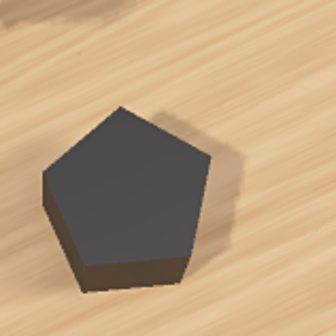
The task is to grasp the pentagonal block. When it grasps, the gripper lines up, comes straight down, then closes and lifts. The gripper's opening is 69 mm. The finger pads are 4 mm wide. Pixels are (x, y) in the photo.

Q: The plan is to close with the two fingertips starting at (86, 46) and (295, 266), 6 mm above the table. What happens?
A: A finger catches its edge, and pushes it aside.
